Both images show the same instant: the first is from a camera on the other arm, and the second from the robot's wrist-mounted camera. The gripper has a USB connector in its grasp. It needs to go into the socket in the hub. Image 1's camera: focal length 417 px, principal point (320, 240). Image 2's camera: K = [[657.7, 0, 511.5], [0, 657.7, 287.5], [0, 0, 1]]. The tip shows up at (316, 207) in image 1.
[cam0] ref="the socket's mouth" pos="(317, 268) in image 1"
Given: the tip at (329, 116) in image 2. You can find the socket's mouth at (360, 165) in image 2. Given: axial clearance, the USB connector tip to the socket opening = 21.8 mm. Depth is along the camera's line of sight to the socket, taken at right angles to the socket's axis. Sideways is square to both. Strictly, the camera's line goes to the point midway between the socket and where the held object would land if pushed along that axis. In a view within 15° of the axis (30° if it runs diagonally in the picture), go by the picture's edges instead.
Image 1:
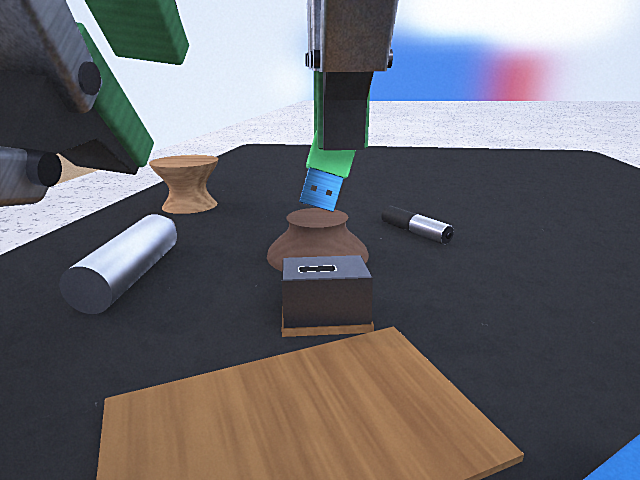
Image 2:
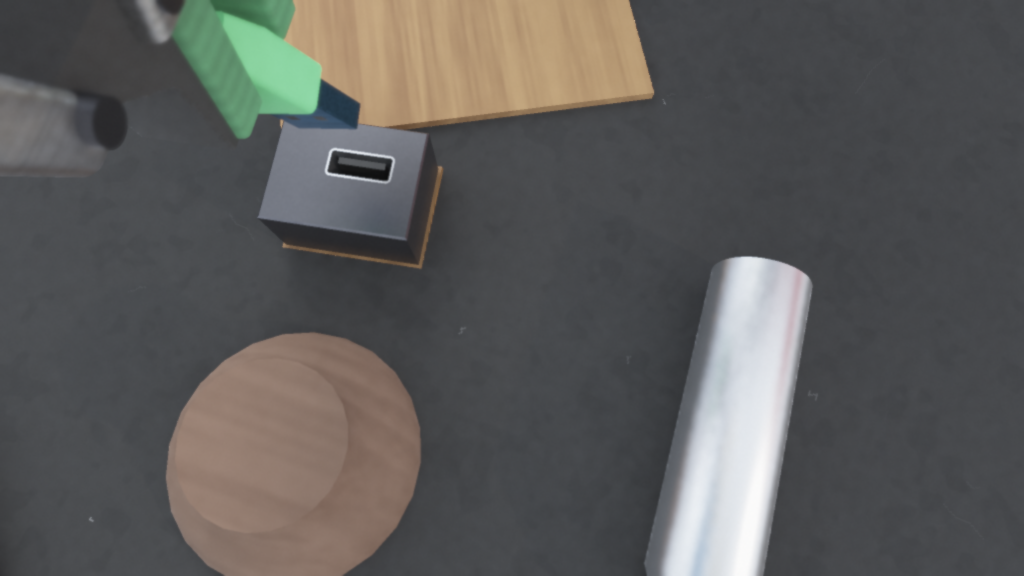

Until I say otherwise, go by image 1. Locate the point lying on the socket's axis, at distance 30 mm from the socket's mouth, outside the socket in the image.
(315, 183)

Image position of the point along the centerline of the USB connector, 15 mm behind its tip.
(328, 164)

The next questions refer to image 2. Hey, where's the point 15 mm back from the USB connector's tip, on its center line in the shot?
(268, 82)

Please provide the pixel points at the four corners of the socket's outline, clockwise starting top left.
(332, 149), (393, 158), (388, 182), (326, 173)

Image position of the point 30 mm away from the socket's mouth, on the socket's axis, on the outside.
(316, 83)

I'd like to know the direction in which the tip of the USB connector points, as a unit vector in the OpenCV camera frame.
[0.34, 0.09, 0.94]

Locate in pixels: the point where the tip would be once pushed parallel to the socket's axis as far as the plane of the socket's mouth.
(359, 170)

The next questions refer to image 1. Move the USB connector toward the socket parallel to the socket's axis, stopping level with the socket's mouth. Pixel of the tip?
(317, 267)

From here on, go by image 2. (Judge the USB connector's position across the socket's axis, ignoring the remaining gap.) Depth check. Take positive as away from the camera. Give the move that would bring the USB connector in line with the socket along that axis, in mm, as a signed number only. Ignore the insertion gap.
+0.9

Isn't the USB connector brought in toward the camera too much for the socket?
Yes

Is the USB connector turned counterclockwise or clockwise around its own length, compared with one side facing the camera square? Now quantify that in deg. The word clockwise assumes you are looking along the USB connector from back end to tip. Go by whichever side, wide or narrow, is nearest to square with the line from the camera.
counterclockwise, 23.4°

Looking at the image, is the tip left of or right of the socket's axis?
left

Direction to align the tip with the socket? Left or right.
right

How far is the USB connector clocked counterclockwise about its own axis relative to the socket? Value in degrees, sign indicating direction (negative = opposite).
0.0

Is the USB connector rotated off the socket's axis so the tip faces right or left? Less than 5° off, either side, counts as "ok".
right

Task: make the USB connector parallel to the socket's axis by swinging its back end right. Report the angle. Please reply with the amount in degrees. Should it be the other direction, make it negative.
21.4

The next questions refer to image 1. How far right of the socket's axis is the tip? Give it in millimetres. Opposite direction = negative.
-0.1
